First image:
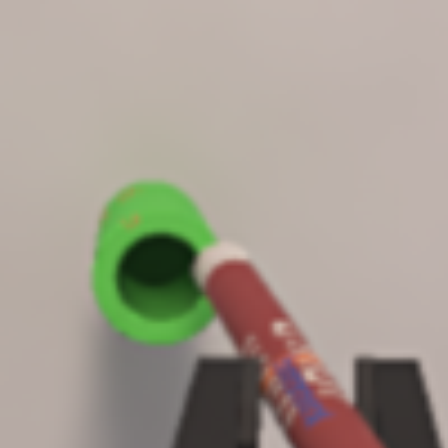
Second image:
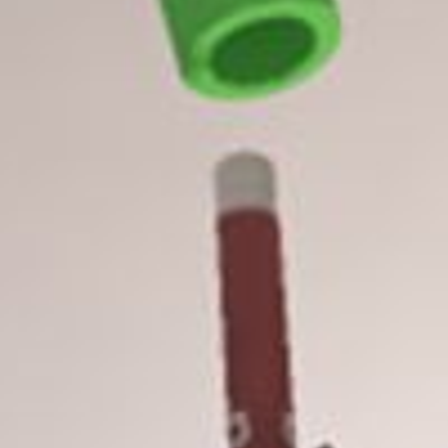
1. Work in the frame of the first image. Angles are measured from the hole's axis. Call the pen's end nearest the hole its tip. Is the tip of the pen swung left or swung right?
It's swung left.
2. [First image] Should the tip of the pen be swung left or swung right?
It should be swung right.
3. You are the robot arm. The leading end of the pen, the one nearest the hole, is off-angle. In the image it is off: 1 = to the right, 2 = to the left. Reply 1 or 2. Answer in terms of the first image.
2
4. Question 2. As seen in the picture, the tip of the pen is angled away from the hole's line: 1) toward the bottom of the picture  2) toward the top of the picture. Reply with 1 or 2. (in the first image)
2
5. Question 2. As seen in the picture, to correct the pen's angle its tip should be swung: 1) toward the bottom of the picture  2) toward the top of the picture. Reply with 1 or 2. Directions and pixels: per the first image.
1
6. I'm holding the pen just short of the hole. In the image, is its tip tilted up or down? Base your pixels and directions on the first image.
Up
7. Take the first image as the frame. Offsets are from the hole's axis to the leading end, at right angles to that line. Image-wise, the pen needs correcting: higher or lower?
Lower
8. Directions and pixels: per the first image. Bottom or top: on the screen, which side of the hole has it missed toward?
top
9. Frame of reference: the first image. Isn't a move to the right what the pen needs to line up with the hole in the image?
No
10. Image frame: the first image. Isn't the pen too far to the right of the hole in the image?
Yes
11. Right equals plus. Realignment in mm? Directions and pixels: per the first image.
-8.8 mm
